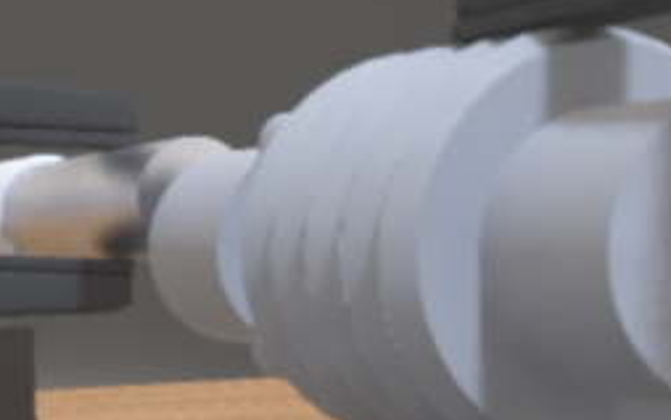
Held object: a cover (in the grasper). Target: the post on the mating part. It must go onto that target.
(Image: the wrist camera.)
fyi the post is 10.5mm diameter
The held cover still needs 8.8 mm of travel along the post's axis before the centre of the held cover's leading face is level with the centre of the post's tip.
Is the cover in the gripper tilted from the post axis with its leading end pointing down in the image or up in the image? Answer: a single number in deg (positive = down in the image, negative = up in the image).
-1

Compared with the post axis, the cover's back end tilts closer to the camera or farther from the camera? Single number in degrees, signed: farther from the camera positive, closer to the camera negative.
2

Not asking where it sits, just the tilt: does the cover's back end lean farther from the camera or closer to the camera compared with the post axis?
farther

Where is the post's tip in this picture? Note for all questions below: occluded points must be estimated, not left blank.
(196, 197)

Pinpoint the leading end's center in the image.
(237, 246)

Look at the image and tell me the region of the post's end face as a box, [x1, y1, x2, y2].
[137, 136, 253, 258]

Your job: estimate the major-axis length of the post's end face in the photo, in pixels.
122

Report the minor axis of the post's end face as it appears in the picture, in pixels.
115

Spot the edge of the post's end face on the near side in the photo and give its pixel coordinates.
(137, 201)

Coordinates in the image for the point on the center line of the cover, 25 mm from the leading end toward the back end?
(376, 248)

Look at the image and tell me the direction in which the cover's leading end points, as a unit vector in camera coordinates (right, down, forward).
[-0.24, -0.04, 0.97]

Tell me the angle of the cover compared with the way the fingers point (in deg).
3

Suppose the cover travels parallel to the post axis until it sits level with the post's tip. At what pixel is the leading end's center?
(200, 247)

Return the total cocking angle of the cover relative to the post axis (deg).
3

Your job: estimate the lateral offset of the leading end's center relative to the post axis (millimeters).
4
